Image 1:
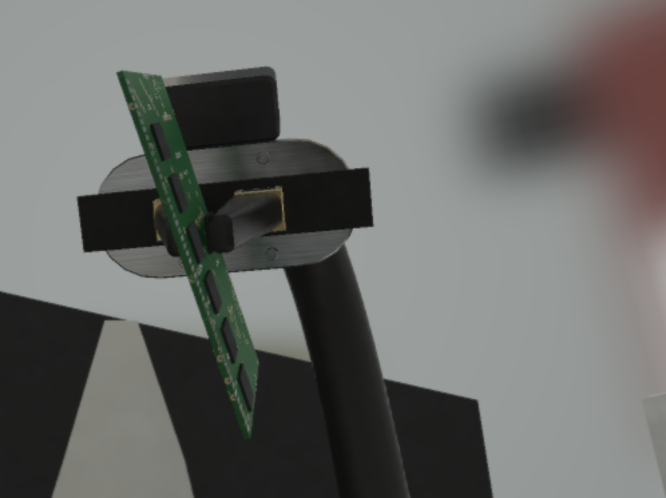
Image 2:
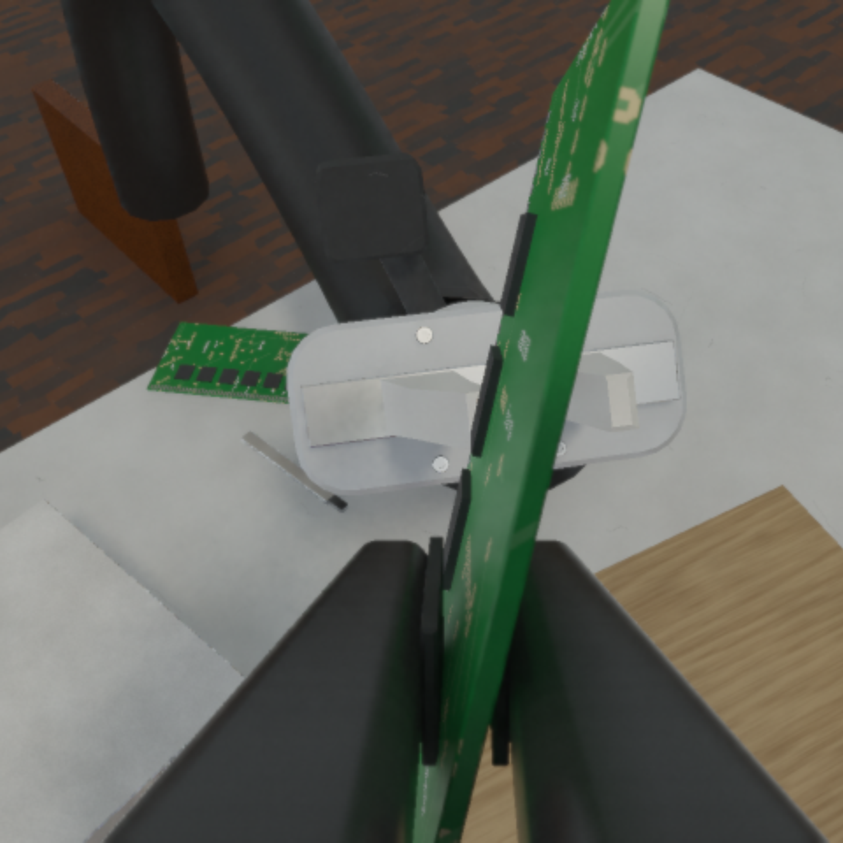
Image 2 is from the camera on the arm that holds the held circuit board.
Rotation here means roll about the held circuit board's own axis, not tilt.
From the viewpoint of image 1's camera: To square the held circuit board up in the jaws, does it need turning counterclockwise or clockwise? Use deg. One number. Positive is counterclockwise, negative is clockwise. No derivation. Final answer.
-13
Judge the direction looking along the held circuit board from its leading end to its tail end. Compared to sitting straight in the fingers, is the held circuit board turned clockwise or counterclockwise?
counterclockwise
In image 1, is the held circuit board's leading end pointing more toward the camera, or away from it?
toward
